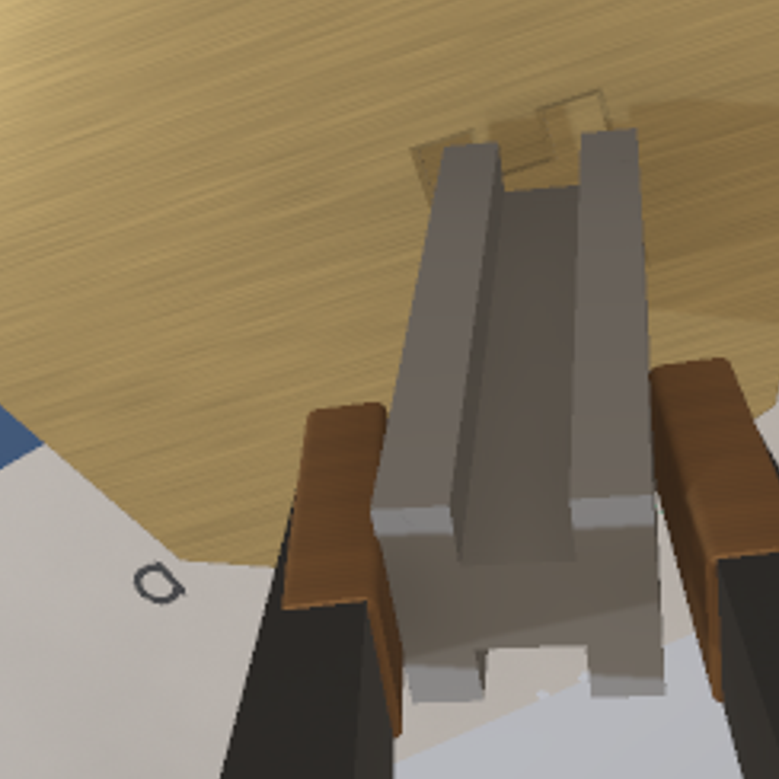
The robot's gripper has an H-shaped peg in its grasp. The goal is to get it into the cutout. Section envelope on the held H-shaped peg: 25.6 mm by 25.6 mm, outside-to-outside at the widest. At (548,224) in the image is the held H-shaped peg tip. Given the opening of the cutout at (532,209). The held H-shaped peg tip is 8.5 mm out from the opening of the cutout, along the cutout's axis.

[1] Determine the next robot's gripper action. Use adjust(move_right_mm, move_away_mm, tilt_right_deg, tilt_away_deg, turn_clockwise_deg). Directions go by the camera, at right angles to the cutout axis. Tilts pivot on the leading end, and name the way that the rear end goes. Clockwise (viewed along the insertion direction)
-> adjust(-2.1, 1.0, 4, -5, -10)
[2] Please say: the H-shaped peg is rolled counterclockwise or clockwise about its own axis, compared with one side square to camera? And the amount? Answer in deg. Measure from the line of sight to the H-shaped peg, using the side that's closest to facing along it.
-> 8.7° counterclockwise
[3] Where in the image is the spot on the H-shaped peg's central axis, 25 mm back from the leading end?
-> (542,319)
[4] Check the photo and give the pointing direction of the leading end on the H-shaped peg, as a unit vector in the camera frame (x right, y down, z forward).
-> [0.10, -0.62, 0.78]
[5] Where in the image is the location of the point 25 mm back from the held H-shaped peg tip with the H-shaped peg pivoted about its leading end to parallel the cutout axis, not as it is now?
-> (555,303)
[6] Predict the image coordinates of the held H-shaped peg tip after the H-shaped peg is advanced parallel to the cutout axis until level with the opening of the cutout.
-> (546,200)
